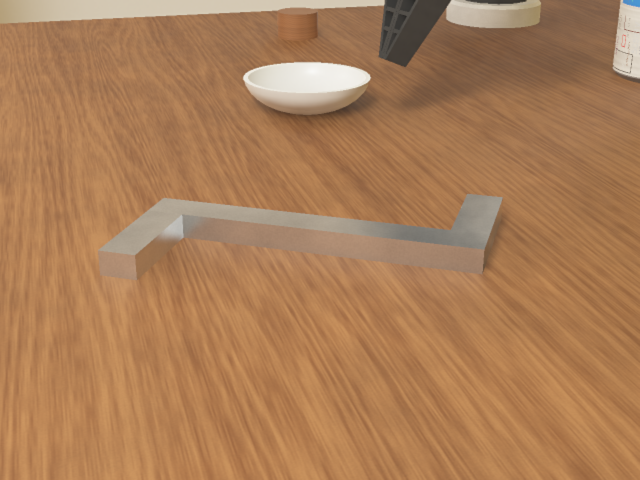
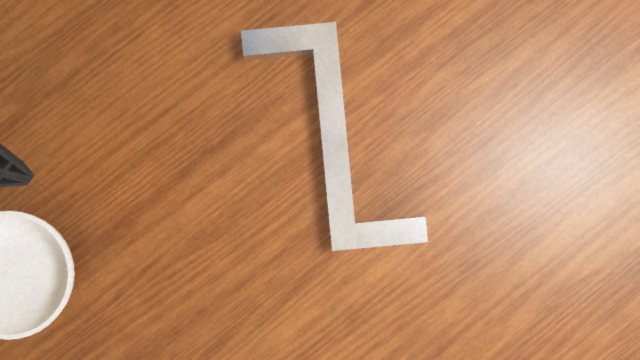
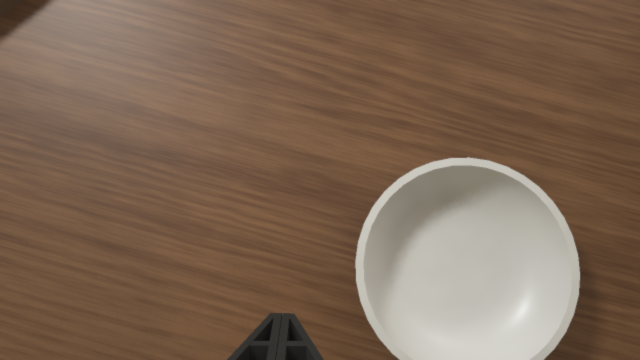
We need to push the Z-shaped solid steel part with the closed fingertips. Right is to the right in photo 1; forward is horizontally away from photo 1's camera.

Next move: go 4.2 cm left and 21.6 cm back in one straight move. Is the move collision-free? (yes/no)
yes
